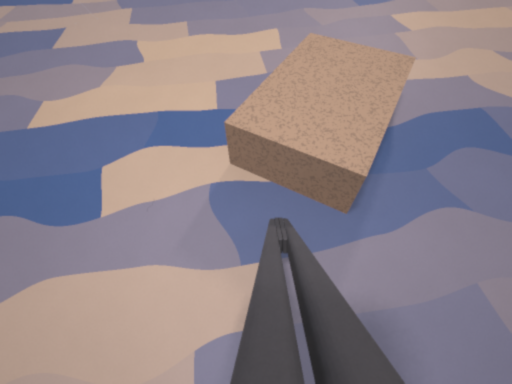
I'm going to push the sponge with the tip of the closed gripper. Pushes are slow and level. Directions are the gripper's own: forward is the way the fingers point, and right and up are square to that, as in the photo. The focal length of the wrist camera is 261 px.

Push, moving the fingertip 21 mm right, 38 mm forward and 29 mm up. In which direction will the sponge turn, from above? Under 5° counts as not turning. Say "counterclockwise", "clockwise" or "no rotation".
no rotation
